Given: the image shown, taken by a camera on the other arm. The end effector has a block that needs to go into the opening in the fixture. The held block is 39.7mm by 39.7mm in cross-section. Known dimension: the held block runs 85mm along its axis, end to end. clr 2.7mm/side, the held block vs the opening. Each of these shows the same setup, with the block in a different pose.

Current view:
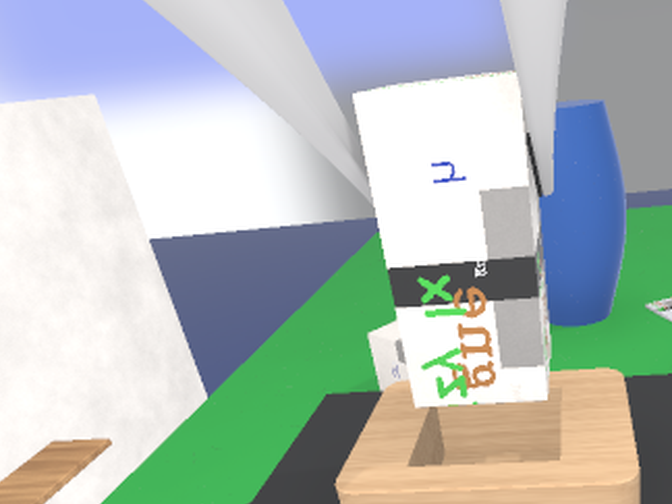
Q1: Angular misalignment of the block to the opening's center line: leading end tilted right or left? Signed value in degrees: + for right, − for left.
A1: 0
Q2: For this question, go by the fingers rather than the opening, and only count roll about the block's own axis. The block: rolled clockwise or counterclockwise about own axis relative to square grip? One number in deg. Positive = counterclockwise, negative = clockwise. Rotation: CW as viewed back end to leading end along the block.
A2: 0
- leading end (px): (487, 374)

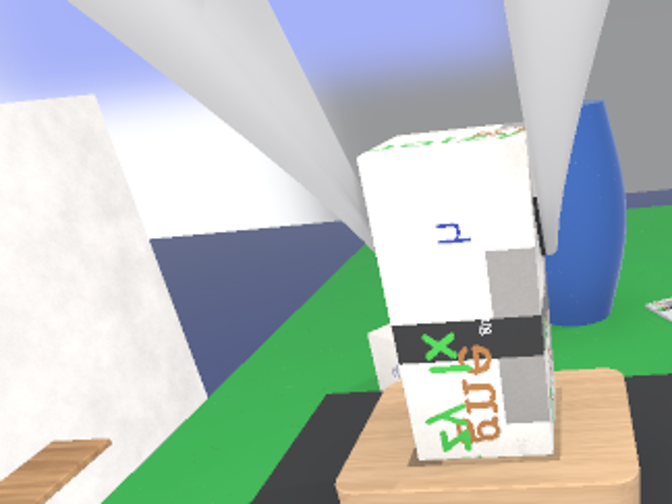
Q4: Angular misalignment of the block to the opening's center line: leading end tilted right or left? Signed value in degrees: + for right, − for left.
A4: 0
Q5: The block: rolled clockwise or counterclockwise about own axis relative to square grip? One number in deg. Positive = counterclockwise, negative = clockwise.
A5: 0
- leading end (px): (492, 423)

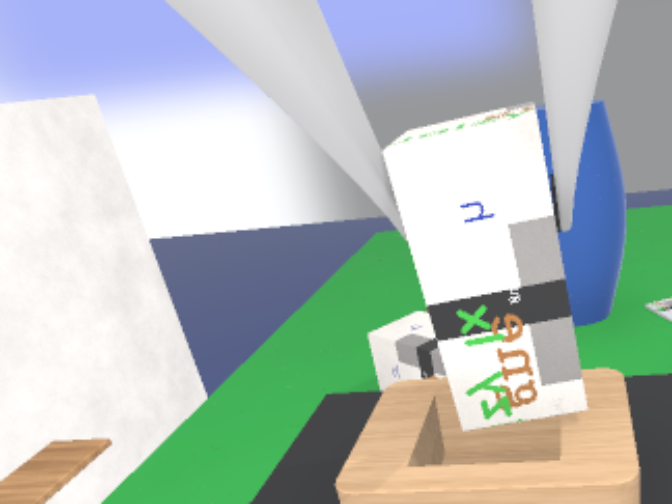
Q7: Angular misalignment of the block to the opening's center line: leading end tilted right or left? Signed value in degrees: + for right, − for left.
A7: 6
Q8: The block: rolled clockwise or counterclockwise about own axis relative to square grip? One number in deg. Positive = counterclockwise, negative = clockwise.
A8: 3
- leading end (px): (524, 391)

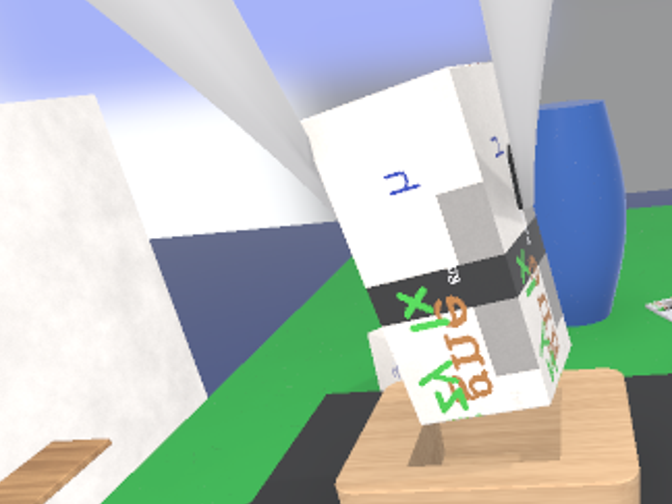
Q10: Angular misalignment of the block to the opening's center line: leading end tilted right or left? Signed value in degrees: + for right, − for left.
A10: 10
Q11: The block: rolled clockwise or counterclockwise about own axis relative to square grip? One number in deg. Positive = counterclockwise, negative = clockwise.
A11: -9
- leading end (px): (500, 384)

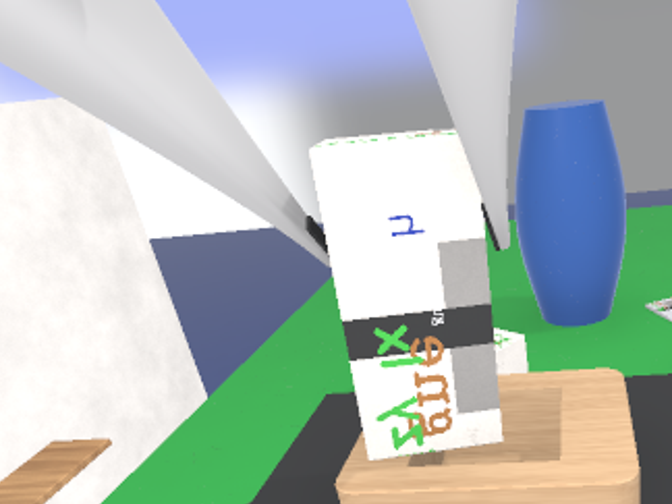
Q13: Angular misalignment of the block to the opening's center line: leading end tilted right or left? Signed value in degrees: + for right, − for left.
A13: -2
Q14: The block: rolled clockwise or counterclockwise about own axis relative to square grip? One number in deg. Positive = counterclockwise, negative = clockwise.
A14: 14
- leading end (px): (432, 421)

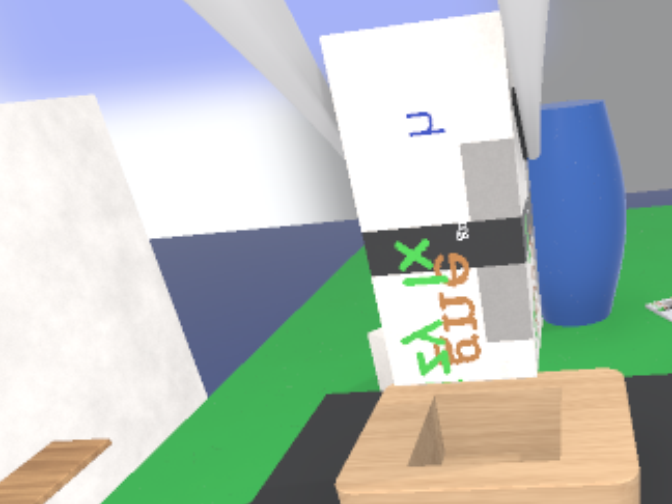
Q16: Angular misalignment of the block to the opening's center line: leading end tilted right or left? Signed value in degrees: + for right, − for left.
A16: 0
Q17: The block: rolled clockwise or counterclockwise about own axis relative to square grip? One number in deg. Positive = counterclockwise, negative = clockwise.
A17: 0
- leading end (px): (474, 352)

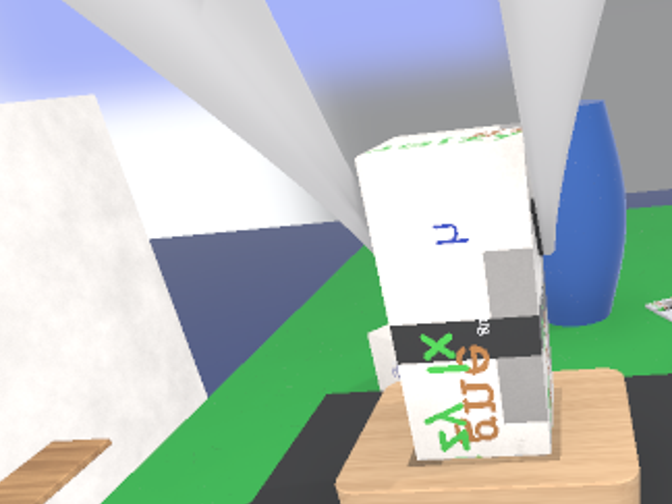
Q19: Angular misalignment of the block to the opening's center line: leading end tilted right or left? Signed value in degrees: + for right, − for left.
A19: 0
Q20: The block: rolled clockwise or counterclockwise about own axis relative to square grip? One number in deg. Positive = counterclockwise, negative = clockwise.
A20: 0
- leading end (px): (490, 423)

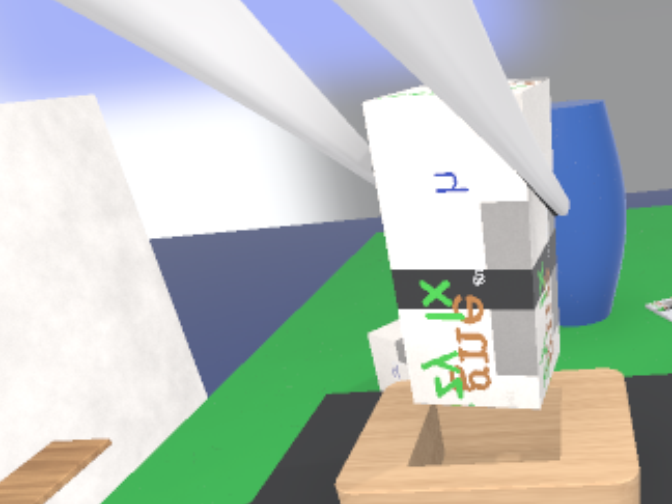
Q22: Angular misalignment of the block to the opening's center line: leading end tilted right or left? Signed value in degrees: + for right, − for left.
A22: -2
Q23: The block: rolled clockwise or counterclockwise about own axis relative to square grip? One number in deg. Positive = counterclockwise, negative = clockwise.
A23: 27
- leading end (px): (491, 376)
